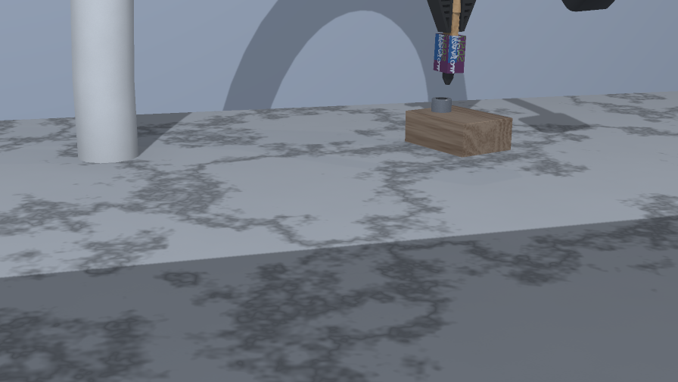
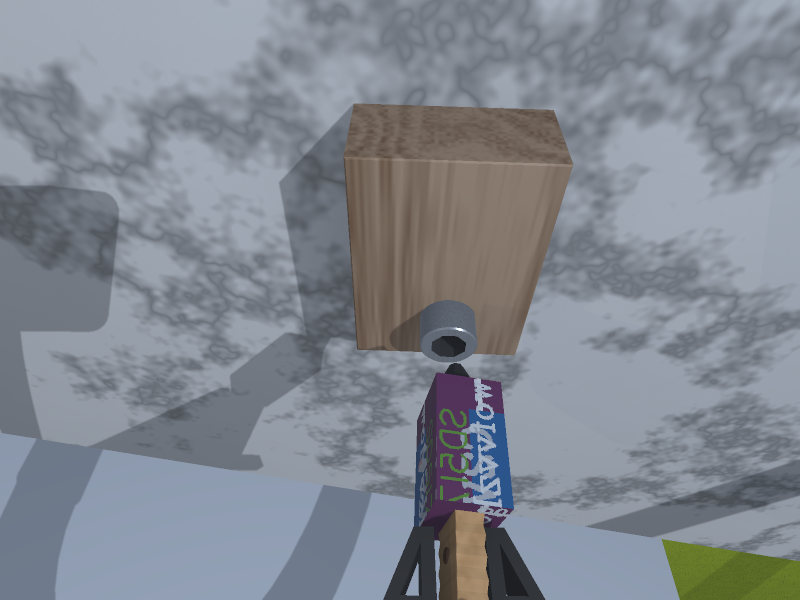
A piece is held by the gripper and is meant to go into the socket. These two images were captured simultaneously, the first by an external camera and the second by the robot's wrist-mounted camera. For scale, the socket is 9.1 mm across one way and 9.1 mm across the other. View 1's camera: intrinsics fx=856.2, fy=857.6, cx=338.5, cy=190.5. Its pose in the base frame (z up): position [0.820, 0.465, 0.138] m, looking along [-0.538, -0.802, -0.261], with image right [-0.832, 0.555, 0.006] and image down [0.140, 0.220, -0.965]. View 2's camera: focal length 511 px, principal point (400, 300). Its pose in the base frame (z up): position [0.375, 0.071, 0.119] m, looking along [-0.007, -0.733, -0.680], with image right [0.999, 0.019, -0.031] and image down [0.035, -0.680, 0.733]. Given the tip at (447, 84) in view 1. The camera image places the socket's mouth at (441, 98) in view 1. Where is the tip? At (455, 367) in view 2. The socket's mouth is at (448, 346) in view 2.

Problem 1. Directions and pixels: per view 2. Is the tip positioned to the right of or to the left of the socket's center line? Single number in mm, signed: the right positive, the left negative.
1.6
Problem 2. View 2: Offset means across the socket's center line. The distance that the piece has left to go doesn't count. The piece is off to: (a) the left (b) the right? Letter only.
b
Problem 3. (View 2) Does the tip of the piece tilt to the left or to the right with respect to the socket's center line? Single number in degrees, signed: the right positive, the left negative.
1
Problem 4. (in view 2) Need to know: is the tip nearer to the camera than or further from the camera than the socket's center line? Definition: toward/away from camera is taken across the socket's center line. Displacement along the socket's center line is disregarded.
nearer
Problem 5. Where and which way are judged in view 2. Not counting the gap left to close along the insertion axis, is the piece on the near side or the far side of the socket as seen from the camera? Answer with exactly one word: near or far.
near
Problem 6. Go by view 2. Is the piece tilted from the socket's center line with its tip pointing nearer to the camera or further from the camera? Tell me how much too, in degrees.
further, 1°
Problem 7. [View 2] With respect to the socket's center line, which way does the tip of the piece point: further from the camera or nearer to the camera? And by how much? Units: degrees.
further, 1°
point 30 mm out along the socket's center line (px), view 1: (443, 59)
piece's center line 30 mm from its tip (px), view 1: (450, 44)
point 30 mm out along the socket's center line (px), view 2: (452, 450)
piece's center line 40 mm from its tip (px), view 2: (460, 537)
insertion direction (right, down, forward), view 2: [0.03, -0.73, 0.68]
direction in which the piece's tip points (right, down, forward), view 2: [0.05, -0.72, 0.69]
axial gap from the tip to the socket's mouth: 11.6 mm
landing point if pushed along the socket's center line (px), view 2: (453, 330)
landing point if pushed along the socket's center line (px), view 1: (446, 99)
